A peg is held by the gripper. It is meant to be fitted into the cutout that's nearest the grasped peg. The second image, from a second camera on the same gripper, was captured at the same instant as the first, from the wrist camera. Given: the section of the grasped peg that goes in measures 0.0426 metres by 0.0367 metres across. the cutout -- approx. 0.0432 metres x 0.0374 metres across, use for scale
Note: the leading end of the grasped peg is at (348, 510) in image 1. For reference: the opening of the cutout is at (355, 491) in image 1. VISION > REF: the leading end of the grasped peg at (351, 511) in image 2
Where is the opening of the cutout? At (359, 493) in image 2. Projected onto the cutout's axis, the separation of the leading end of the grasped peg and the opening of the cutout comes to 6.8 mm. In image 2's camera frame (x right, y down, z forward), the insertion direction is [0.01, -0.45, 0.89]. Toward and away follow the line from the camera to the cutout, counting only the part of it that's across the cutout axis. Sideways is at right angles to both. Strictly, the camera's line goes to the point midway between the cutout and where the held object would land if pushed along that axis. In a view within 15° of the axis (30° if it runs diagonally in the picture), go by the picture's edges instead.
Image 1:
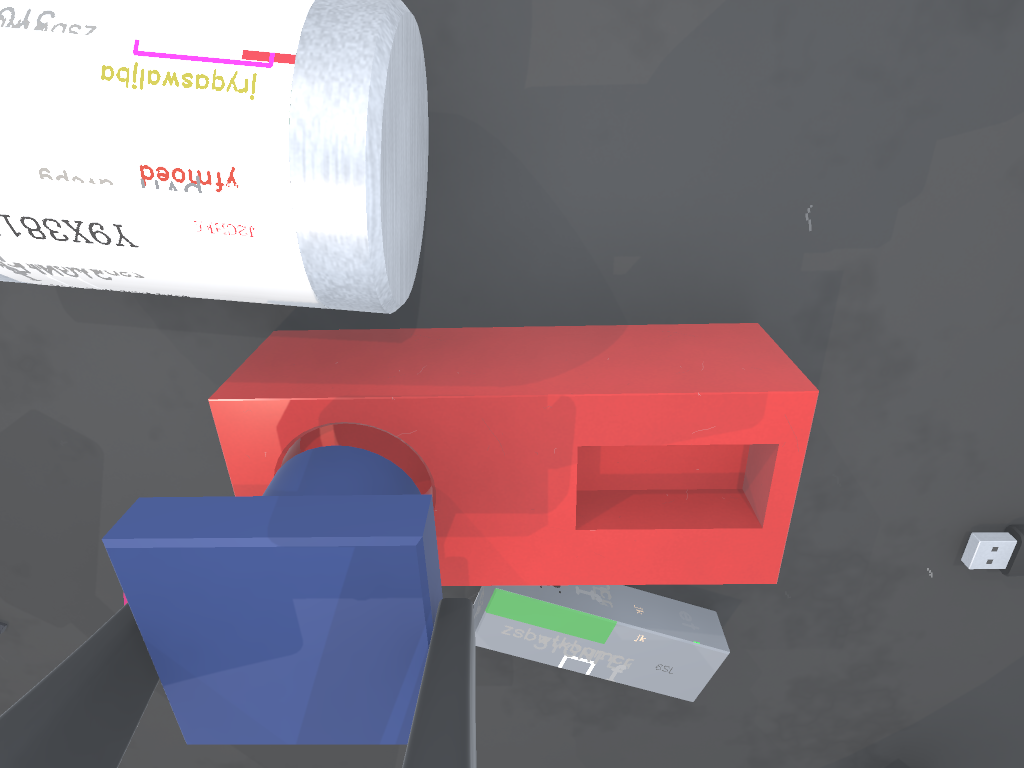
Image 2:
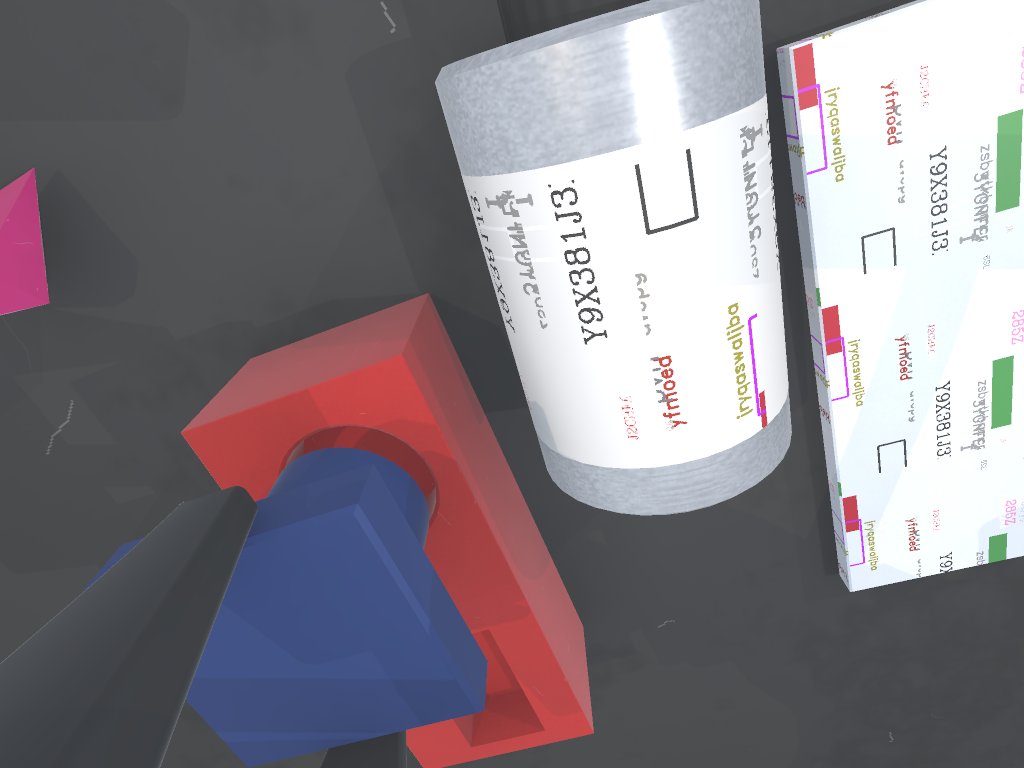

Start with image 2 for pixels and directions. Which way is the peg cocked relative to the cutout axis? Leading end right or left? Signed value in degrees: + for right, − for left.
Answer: 0

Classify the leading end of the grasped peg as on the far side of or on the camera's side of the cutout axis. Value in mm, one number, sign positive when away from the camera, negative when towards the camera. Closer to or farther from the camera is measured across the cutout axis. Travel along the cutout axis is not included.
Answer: +0.1

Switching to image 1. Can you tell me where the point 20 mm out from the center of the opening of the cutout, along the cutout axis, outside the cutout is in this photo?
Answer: (332, 548)

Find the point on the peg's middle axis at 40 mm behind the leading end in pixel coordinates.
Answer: (289, 654)

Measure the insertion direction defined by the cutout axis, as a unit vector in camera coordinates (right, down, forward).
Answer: [0.01, -0.45, 0.89]

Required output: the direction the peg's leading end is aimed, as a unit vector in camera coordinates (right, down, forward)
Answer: [0.01, -0.45, 0.89]

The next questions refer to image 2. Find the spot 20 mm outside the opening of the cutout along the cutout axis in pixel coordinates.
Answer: (336, 550)

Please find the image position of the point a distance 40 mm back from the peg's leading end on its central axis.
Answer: (294, 656)

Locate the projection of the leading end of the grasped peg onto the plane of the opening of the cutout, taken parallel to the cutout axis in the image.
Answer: (358, 493)

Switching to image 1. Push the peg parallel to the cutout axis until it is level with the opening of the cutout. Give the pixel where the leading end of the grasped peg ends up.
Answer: (355, 492)
